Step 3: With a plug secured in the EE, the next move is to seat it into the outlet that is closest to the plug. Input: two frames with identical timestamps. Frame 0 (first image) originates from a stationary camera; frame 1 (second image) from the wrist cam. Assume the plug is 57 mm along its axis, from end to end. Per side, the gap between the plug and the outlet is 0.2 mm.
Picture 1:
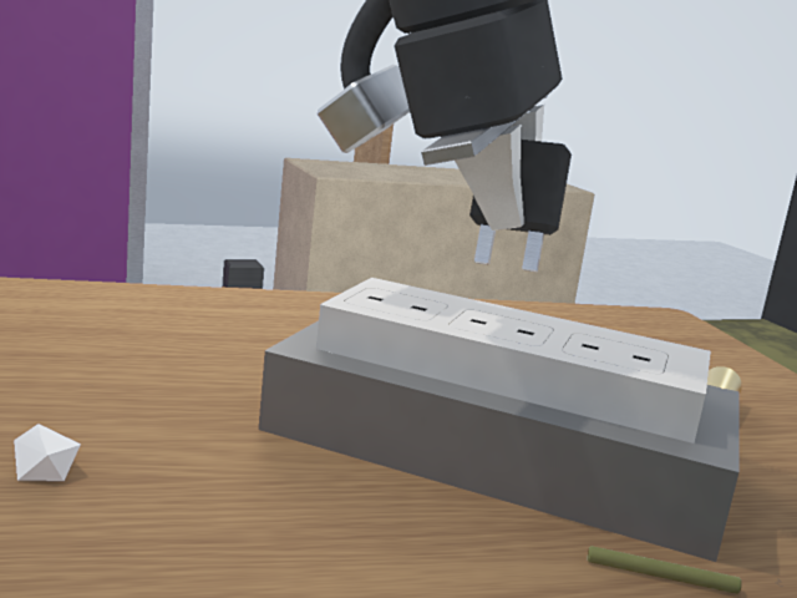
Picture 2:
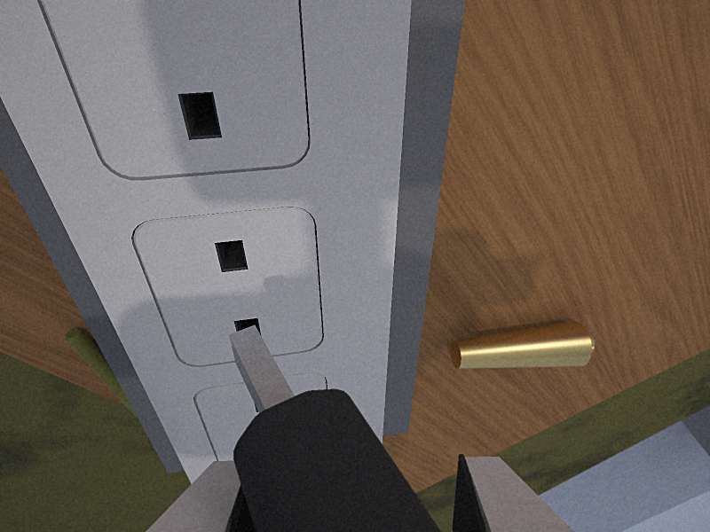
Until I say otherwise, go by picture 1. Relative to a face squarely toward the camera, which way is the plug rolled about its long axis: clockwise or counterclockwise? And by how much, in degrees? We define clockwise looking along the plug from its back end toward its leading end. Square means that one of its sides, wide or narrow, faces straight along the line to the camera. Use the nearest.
13 degrees clockwise

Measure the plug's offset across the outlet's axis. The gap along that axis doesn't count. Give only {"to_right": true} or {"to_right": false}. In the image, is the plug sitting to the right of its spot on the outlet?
{"to_right": false}

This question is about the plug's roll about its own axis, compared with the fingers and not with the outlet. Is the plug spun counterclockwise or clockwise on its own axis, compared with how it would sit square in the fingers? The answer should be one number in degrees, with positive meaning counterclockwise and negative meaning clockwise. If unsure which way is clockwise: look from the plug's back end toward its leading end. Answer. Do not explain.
0

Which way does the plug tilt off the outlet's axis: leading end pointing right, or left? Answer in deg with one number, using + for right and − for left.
-1

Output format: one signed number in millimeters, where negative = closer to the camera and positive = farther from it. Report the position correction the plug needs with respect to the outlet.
-3.6

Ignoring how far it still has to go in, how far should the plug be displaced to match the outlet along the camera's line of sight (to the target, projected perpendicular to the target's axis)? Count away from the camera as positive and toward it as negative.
-3.6 mm

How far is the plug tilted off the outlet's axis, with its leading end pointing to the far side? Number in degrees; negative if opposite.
-20

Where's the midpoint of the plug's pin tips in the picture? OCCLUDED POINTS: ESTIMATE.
(505,267)

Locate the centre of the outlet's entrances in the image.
(501,326)

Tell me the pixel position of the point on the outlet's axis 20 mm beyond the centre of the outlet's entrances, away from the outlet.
(508,284)

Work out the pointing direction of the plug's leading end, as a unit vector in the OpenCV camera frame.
[-0.18, 0.98, -0.05]

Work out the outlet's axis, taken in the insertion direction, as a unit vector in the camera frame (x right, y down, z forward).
[-0.12, 0.95, 0.28]

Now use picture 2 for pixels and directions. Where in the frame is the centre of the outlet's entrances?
(240,296)

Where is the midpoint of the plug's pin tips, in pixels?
(254,388)

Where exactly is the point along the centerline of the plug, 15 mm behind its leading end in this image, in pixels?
(289,461)

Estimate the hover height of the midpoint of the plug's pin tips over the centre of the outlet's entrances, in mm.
26.5

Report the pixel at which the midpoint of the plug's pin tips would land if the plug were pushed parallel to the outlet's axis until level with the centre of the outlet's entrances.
(252,283)

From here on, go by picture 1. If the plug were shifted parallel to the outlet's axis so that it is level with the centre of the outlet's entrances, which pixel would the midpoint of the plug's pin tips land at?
(496,323)
